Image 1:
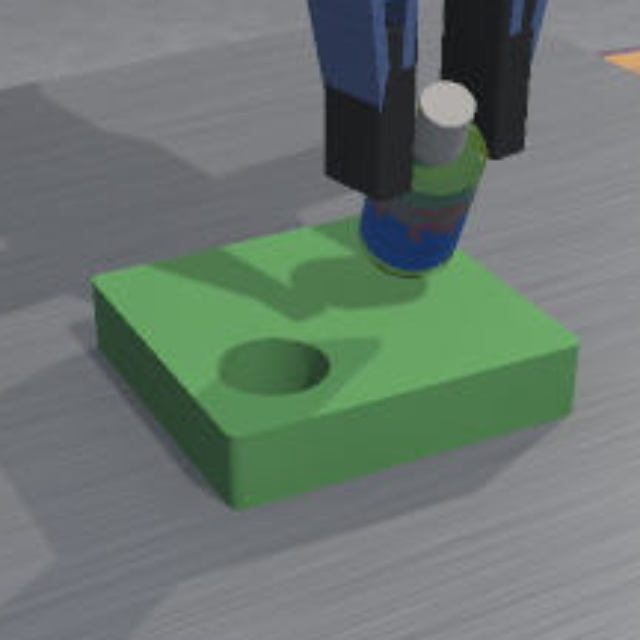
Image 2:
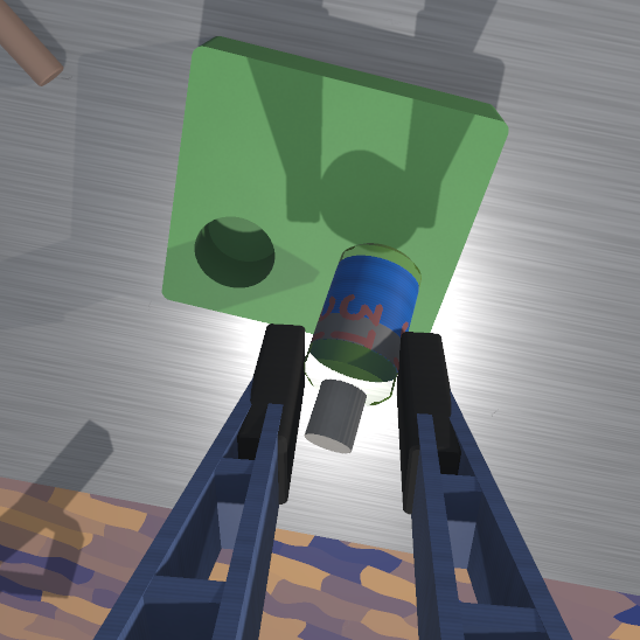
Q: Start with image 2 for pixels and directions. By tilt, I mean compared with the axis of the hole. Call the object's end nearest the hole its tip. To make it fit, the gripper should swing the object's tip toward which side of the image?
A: Left

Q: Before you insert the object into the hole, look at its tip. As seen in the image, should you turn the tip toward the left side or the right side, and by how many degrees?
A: The left side, 8 degrees

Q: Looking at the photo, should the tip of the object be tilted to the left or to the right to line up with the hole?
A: To the left.

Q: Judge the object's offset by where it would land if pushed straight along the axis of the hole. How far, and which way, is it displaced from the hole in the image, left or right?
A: 39 mm right

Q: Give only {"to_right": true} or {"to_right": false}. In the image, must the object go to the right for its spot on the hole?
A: {"to_right": false}

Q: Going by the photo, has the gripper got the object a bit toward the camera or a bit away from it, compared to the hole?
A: A bit toward the camera, 13 mm.

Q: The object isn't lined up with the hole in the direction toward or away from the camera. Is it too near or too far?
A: Too near

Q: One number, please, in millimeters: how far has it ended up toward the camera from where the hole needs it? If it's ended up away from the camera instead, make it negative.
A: +13 mm

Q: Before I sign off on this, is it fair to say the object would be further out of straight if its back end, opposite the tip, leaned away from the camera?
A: Yes

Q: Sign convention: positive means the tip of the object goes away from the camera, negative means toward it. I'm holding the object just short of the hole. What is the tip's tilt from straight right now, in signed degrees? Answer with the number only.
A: -31

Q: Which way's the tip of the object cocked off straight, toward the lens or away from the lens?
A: Toward
